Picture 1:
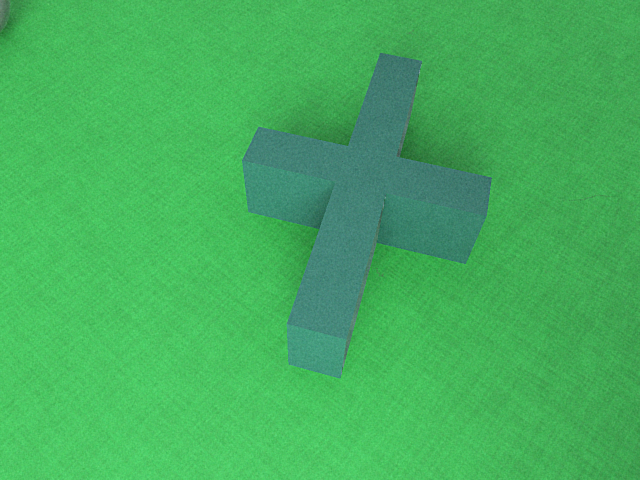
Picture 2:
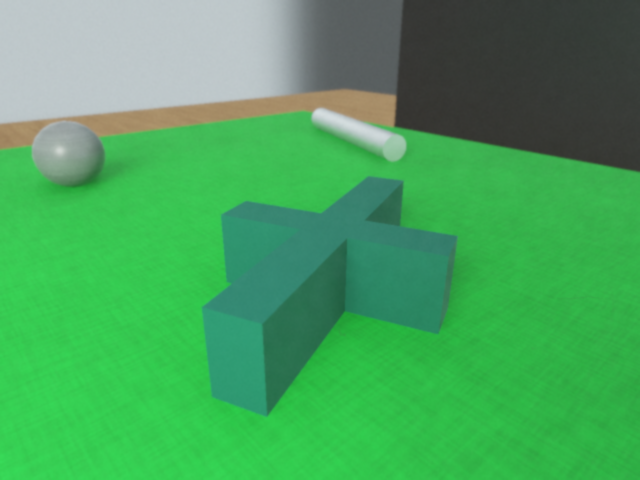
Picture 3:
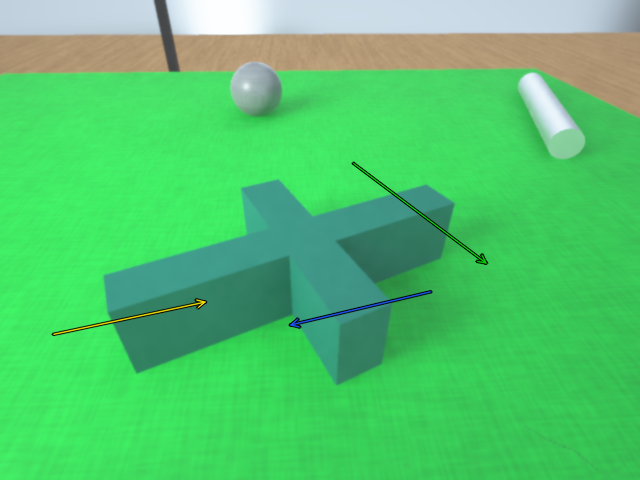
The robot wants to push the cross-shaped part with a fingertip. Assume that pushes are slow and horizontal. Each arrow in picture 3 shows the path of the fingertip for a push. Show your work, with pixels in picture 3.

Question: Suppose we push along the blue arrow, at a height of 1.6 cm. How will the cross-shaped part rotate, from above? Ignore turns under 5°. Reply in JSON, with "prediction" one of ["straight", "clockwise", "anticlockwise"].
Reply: Center of mass: (302, 265)
Path: (430, 291) to (290, 324)
Looking along the push, its line passes 2.9 cm left of the center of mass.
Pushing on the left turns it clockwise.
Answer: {"prediction": "clockwise"}
